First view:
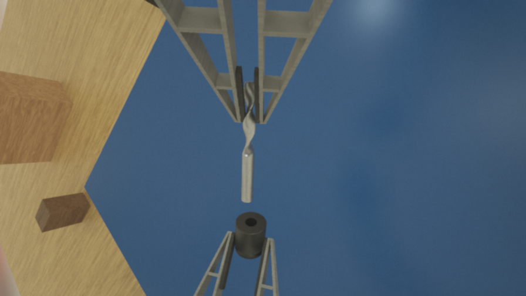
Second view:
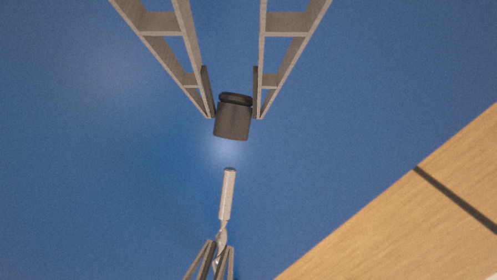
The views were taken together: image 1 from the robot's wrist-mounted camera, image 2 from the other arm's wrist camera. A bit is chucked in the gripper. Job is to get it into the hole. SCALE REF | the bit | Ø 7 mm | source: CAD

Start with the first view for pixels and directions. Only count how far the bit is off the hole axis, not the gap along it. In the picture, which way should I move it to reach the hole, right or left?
right
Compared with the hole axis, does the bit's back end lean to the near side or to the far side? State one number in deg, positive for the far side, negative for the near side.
+4.4
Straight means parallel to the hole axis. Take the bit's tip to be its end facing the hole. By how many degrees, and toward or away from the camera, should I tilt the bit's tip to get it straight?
4.4 degrees, away from the camera.
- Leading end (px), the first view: [247, 200]
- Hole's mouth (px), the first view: [251, 222]
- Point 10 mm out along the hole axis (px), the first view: [251, 209]
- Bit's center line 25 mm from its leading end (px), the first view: [248, 162]
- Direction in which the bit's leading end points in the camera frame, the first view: [-0.05, 0.91, 0.40]
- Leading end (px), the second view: [230, 168]
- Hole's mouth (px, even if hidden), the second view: [230, 137]
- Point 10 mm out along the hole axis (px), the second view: [227, 154]
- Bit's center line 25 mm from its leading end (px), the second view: [224, 209]
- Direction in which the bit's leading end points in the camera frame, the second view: [0.14, -0.97, -0.19]
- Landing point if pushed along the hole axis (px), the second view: [235, 138]
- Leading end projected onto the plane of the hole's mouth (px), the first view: [246, 221]
